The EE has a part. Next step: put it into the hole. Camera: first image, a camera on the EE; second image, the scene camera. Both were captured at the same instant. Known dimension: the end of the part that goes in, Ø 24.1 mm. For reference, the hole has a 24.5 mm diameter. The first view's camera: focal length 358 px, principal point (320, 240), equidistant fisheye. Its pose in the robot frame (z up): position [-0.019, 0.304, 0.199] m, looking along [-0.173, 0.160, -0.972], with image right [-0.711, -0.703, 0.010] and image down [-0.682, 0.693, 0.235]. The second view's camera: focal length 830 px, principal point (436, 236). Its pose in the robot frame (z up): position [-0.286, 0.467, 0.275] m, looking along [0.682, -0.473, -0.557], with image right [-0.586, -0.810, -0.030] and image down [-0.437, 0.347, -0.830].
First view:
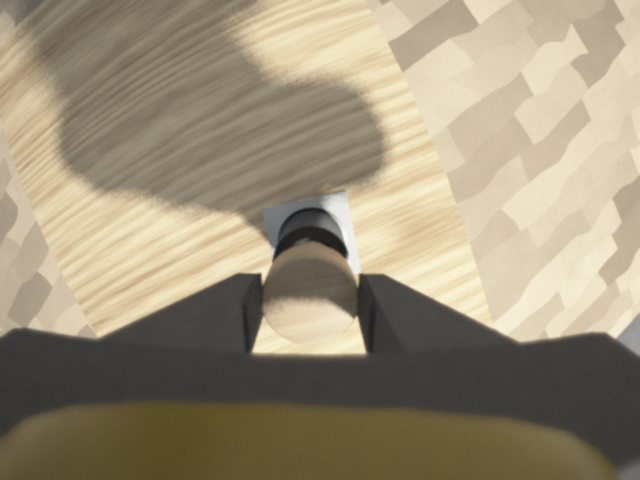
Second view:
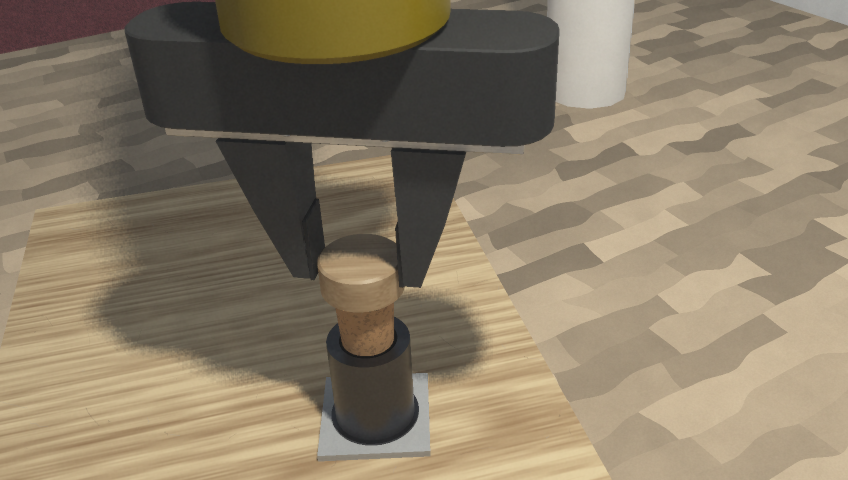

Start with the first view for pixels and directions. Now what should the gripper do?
It's lined up and straight, so guide it straight in.
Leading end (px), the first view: (310, 265)
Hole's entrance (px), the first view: (311, 264)
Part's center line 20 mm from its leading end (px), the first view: (310, 280)
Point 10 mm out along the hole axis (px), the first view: (310, 271)
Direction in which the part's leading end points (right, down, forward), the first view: [-0.02, -0.24, 0.97]
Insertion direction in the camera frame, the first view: [-0.01, -0.24, 0.97]
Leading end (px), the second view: (367, 338)
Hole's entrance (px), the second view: (368, 338)
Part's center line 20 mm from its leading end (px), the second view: (364, 300)
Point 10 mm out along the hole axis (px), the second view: (366, 320)
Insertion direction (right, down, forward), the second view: [0.03, 0.83, 0.56]
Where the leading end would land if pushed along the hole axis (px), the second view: (367, 338)
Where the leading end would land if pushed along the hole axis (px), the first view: (310, 265)
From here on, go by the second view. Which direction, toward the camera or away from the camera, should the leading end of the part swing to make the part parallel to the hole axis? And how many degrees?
0.1 degrees toward
